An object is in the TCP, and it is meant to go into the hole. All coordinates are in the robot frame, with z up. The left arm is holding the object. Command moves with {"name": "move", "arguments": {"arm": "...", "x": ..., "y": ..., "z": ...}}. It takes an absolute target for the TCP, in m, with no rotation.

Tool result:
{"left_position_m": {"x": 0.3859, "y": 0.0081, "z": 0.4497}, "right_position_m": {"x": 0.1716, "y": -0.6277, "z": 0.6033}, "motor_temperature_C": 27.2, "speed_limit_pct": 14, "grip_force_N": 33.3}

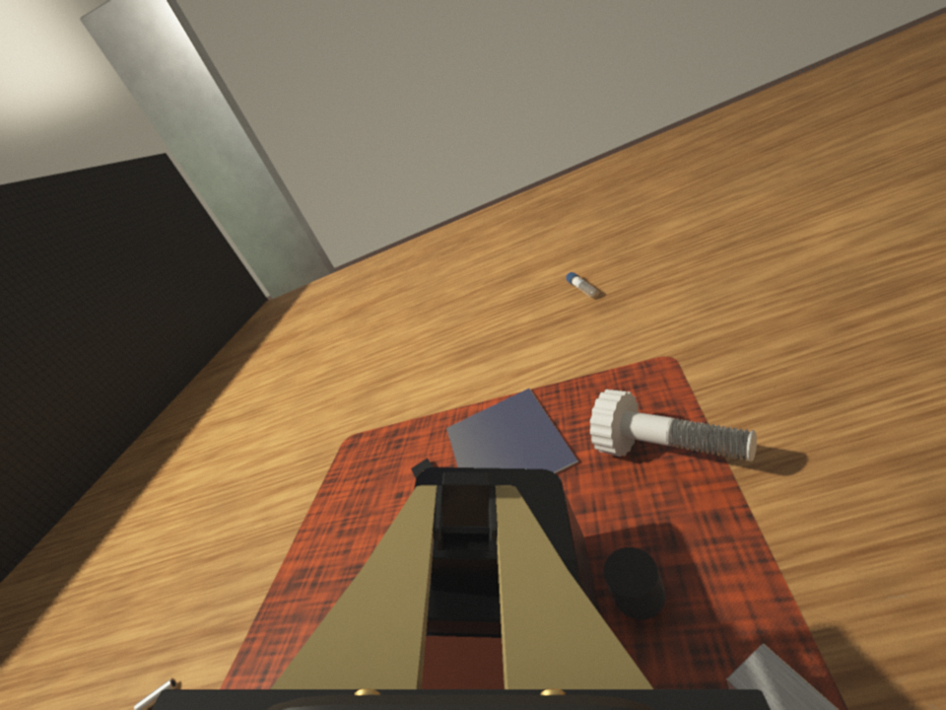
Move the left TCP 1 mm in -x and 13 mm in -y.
{"name": "move", "arguments": {"arm": "left", "x": 0.3849, "y": -0.0049, "z": 0.4497}}
